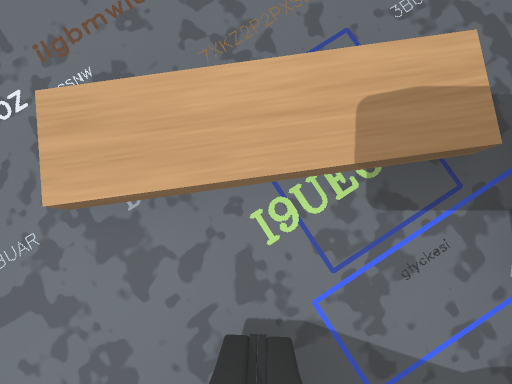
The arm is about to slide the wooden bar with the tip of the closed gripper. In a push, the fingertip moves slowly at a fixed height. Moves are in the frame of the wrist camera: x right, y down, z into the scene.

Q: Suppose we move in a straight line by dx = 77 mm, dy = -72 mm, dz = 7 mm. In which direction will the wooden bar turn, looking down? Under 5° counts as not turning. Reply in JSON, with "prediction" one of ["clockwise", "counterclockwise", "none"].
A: {"prediction": "counterclockwise"}

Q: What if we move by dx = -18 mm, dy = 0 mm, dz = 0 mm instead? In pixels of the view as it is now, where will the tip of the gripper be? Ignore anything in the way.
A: (194, 349)

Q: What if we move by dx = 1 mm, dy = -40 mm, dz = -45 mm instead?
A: (264, 222)
